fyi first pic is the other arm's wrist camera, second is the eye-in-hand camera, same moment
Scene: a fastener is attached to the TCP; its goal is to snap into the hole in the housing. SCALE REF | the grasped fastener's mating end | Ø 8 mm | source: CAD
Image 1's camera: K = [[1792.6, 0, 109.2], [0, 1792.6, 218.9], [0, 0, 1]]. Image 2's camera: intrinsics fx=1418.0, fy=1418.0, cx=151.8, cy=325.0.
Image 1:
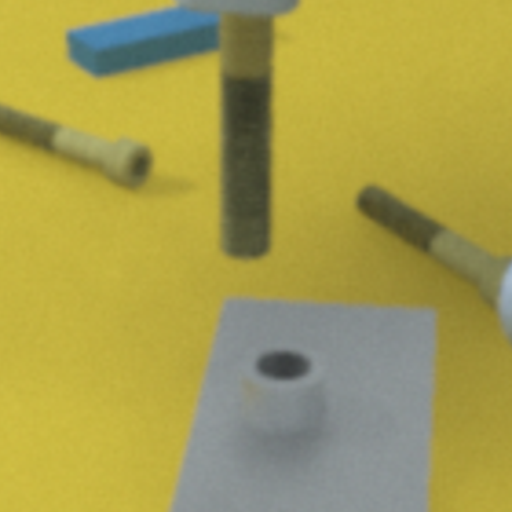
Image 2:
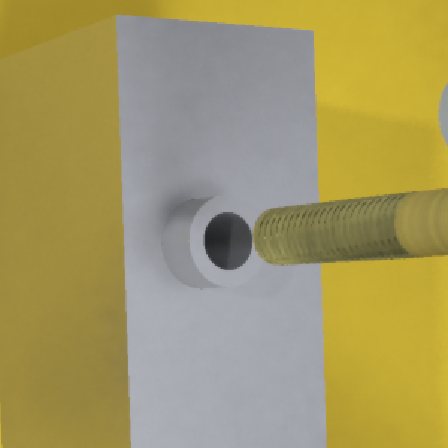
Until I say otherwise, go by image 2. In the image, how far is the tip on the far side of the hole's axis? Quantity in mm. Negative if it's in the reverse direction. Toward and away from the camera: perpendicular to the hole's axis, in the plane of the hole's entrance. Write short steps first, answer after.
Image 2: tip at [275, 236], hole at [228, 241]
Image 1: tip at [245, 249], hole at [283, 365]
Let g be the gap along the axis, d the offset away from image 2's camera, and s the offset downward in image 2
s ≈ 0.0 mm
In image 2 it looks 6.4 mm out along the axis: 0.55 g + 0.83 d = 6.4
In image 1 it looks 17.4 mm out along the axis: 0.85 g - 0.01 d - 0.52 s = 17.4
Solving: g = 20.4 mm, d = -5.8 mm
=> -5.8
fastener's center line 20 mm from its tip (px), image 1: [246, 128]
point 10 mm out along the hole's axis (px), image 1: [284, 309]
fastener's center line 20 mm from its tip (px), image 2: [369, 228]
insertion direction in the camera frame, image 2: [-0.51, 0.00, 0.86]
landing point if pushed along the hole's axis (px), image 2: [195, 243]
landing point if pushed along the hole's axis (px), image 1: [245, 364]
